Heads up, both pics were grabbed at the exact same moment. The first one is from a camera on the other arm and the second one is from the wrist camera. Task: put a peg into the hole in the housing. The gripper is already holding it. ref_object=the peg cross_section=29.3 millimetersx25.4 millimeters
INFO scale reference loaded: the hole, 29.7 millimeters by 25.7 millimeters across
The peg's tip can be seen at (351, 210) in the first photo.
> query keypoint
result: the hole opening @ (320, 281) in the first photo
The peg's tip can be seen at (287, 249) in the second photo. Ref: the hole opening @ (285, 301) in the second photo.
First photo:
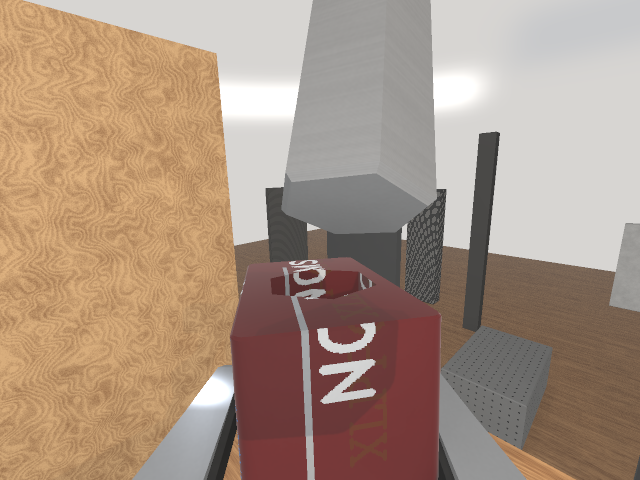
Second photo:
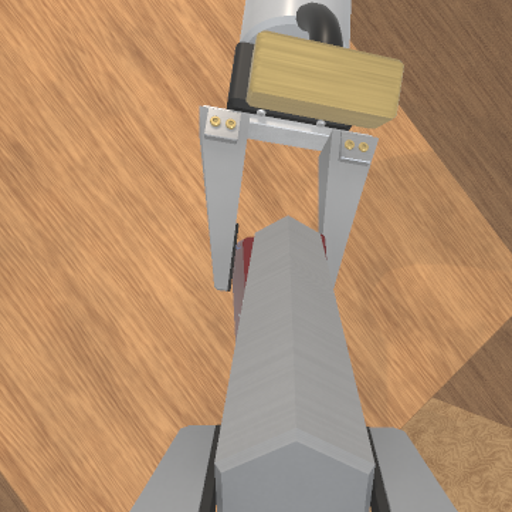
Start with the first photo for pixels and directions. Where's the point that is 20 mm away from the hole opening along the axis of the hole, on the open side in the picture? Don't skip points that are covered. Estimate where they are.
(317, 205)
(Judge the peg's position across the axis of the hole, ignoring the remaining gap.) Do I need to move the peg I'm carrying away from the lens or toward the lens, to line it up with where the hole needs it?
I need to move it away from the lens.
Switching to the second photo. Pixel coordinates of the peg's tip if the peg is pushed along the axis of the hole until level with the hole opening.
(278, 251)
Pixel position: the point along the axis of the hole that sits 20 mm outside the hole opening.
(296, 305)
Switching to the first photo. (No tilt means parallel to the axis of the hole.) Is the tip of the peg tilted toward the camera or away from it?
toward
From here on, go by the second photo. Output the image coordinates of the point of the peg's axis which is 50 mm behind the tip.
(289, 317)
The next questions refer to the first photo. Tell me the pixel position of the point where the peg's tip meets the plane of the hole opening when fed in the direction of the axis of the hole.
(353, 310)
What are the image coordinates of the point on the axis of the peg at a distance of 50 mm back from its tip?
(365, 20)
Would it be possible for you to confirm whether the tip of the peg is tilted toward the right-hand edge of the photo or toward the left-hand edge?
It is tilted toward the left-hand edge.
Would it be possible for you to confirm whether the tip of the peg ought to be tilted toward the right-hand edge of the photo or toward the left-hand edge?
It ought to be tilted toward the right-hand edge.
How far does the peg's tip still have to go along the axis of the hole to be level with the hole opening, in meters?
0.0191 m
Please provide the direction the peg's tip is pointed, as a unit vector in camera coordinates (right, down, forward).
[-0.10, 0.94, -0.32]
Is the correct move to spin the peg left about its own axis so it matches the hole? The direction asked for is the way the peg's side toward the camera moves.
no
